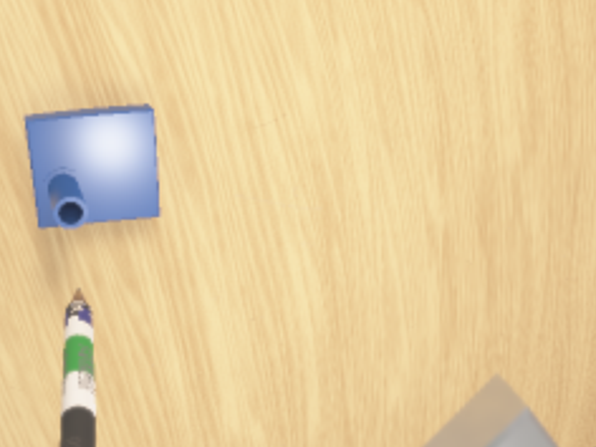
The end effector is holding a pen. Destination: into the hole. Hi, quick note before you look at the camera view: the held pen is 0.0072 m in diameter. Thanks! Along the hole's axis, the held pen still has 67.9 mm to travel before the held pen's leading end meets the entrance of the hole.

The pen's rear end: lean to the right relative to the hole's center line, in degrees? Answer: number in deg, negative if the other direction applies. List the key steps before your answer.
Leading end at (78, 288)
50 mm back along its center line: (78, 381)
If it were straight, that would be at (99, 381)
The difference has a component of 20.6 px to the left
At about 4.49 px/mm, that's 20.6 / 4.49 = 4.6 mm
Its rear end leans asin(4.6 / 50) = 5° that way, so its leading end points to the right
Final answer: -5
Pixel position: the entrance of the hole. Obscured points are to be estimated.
(70, 213)
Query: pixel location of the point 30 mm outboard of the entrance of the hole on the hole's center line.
(78, 241)
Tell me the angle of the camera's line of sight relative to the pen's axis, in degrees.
24°
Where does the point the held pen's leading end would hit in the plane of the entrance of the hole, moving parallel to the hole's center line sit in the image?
(60, 213)
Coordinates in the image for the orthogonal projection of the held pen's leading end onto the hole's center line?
(91, 287)
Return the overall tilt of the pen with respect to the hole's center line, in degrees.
5°
